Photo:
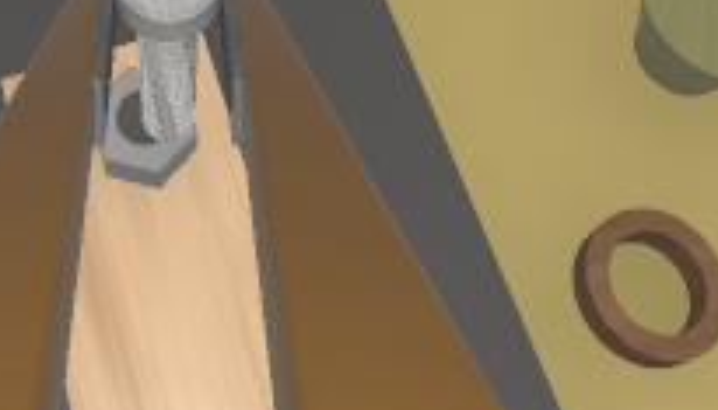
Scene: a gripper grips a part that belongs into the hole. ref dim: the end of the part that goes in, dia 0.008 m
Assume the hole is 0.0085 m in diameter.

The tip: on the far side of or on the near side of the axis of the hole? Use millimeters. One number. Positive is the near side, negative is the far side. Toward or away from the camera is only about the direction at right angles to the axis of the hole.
1
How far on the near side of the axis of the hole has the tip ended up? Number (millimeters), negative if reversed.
1
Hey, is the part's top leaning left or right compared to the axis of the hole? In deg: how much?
0.0°
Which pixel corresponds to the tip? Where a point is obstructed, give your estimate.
(168, 116)
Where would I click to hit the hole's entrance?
(143, 117)
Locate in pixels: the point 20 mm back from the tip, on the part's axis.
(168, 67)
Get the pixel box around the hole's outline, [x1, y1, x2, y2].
[115, 89, 171, 145]
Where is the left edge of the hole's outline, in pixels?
(115, 117)
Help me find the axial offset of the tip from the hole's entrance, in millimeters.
3
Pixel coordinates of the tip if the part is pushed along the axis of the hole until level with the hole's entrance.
(168, 121)
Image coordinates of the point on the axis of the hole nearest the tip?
(143, 111)
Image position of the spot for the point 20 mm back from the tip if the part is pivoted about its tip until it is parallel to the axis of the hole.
(168, 67)
